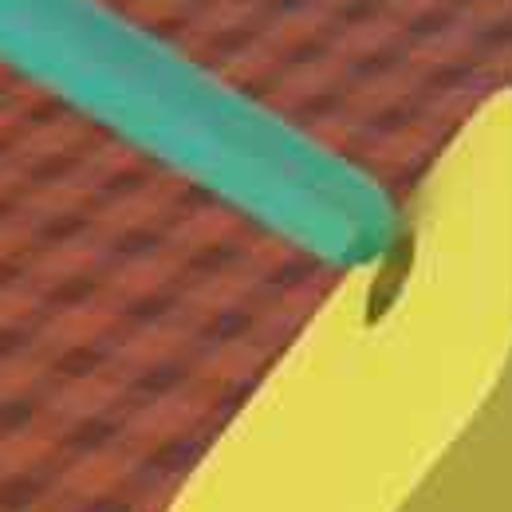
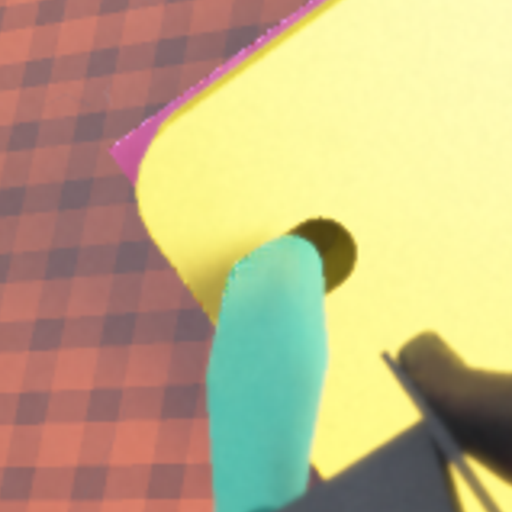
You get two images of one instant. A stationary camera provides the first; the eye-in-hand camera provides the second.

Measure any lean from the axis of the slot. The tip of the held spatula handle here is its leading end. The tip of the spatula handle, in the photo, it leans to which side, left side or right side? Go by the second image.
right

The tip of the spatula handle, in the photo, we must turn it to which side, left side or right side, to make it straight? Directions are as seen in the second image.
left

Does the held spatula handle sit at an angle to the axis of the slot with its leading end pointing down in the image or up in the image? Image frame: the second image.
Up

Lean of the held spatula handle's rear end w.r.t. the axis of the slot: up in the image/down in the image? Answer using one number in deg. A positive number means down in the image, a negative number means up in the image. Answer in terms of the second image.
+2
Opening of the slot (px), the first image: (390, 279)
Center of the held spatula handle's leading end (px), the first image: (381, 240)
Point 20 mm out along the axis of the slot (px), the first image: (242, 191)
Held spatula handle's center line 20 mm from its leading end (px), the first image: (235, 147)
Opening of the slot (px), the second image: (306, 263)
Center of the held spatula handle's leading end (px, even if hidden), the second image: (274, 273)
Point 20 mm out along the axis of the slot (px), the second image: (314, 285)
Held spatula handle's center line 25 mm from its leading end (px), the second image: (271, 308)
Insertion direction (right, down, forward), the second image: [0.08, -0.24, 0.97]
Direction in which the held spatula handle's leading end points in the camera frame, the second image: [0.13, -0.27, 0.96]
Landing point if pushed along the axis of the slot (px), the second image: (273, 271)
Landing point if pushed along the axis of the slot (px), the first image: (399, 250)

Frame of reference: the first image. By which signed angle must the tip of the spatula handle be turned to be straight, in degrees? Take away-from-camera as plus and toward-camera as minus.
+3°

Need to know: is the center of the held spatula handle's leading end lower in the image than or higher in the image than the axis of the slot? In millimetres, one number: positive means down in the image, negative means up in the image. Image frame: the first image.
-3

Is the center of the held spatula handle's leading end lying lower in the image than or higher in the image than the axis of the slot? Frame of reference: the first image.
Higher
